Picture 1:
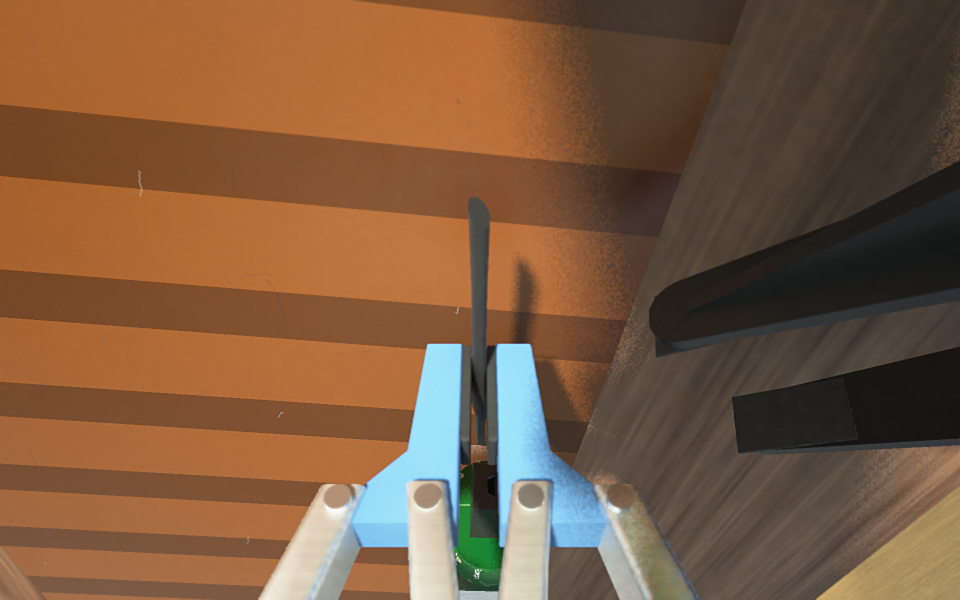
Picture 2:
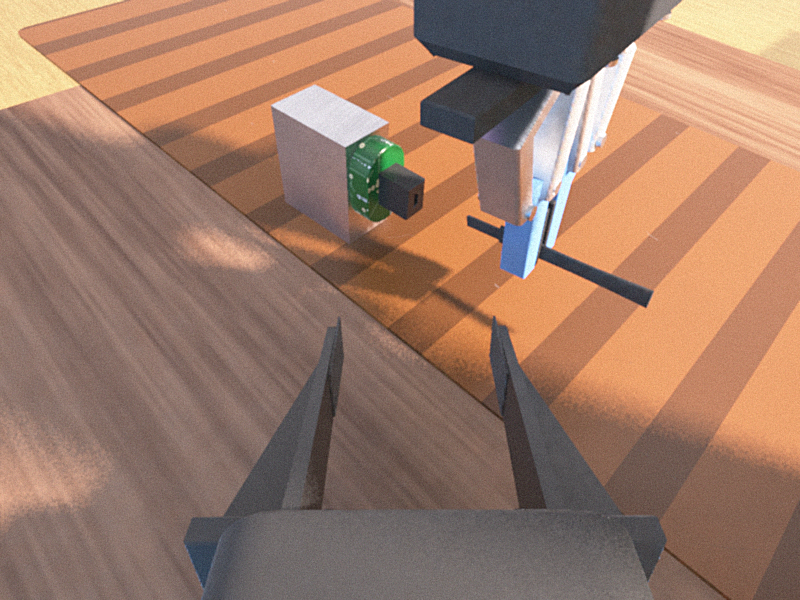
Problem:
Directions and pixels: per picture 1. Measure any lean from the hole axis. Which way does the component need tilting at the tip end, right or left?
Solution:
Left
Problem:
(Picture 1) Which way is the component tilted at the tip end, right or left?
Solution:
Right
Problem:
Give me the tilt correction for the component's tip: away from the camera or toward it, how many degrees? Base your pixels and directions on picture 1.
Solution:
Toward the camera, 4°
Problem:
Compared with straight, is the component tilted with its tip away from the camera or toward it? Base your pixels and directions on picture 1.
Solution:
It's tilted with its tip away from the camera.
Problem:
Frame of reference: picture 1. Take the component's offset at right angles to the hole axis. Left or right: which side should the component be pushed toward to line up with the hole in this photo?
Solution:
right
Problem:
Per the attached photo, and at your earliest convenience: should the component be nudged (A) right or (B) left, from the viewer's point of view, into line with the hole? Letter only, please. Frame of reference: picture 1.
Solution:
A
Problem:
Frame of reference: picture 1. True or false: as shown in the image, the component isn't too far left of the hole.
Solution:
False
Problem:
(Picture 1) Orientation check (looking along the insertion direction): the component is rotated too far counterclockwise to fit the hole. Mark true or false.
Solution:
True
